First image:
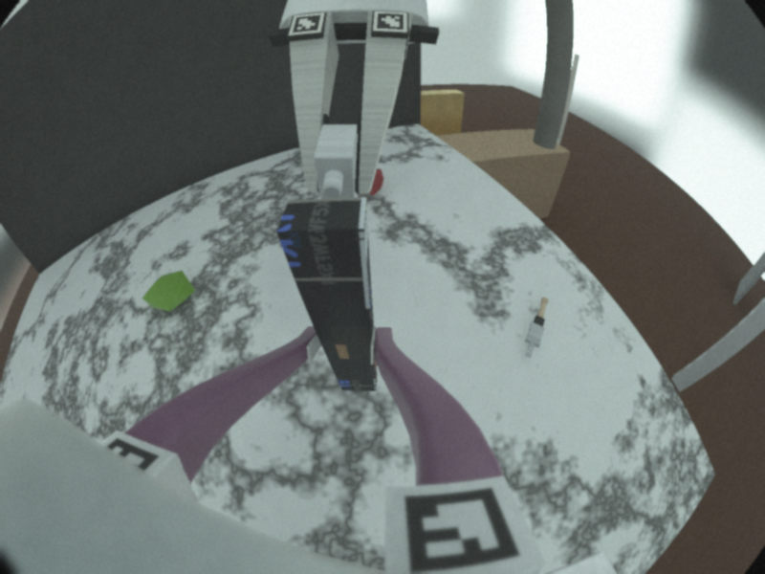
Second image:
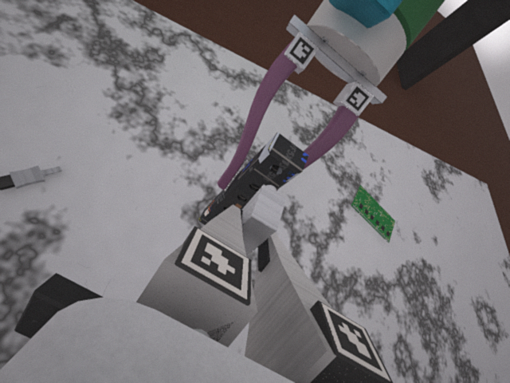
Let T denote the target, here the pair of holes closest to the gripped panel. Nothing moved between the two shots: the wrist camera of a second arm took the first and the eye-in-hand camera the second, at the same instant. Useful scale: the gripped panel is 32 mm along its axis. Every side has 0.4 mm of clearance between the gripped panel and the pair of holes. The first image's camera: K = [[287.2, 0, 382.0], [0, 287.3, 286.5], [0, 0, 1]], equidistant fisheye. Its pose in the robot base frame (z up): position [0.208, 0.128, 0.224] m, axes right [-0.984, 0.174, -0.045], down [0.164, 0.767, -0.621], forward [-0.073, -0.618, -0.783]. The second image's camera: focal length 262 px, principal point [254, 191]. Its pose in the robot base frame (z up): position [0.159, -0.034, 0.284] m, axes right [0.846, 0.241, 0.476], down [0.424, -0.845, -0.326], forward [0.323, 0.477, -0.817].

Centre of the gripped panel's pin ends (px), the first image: [334, 216]
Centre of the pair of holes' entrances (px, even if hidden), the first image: [336, 248]
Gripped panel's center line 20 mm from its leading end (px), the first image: [339, 181]
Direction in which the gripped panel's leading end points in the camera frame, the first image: [-0.01, 0.91, -0.42]
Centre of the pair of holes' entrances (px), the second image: [264, 179]
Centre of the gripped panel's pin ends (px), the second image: [258, 202]
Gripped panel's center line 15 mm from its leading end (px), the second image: [251, 220]
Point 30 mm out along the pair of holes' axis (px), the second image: [245, 217]
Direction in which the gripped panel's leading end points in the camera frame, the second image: [0.28, -0.65, 0.71]
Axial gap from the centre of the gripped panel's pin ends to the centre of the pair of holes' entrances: 0.017 m
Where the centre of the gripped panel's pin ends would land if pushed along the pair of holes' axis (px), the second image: [268, 181]
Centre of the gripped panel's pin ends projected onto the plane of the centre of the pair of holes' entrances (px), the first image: [328, 247]

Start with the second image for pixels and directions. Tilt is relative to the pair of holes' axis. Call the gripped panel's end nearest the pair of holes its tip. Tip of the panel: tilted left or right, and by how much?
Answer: Left by 2.8°

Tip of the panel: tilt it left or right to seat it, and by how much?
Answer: Right by 2.8°

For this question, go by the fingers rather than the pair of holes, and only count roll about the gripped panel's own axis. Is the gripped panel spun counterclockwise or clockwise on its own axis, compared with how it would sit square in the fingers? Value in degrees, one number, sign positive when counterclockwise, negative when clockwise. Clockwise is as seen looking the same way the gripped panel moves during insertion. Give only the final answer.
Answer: 1.3

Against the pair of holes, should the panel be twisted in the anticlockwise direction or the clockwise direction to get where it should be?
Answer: clockwise

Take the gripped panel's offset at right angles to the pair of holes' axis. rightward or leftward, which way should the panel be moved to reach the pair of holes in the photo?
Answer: leftward

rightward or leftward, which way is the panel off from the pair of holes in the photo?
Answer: rightward

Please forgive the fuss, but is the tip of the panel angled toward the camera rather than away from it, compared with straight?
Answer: No
